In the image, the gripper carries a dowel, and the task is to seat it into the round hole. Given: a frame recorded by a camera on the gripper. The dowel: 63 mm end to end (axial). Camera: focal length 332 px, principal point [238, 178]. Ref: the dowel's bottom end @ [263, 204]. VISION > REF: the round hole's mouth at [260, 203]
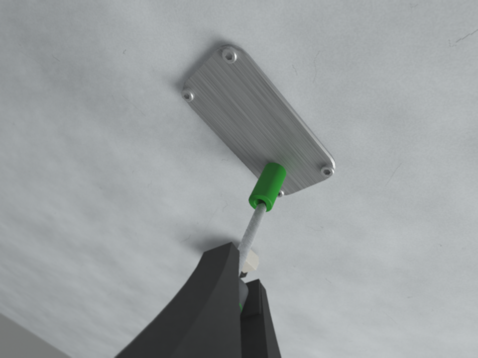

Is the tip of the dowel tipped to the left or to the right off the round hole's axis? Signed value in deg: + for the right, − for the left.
-0.8

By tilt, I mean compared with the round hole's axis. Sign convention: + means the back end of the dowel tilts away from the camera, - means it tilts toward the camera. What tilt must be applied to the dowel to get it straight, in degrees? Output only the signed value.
+7.1

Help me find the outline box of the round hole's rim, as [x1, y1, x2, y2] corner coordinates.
[254, 199, 265, 208]

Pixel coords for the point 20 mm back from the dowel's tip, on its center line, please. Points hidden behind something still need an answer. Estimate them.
[250, 233]

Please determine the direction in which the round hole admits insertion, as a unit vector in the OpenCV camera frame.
[0.36, -0.64, 0.68]

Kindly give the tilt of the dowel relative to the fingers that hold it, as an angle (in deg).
17.1

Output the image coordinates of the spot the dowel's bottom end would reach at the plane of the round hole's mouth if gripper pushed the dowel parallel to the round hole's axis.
[263, 203]

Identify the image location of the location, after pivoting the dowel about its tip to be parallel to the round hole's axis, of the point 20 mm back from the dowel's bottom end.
[248, 236]
